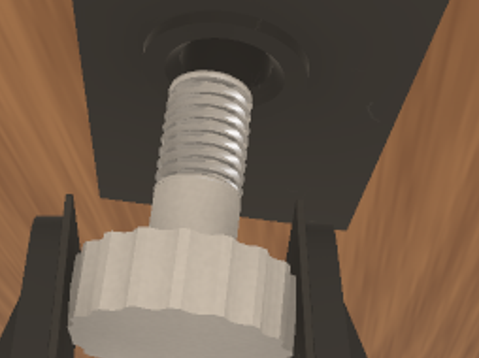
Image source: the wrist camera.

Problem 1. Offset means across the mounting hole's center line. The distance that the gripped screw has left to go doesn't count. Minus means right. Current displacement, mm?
1.5 mm
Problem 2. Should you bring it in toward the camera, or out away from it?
Out away from it
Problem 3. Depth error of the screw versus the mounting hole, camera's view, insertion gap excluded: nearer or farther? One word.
nearer
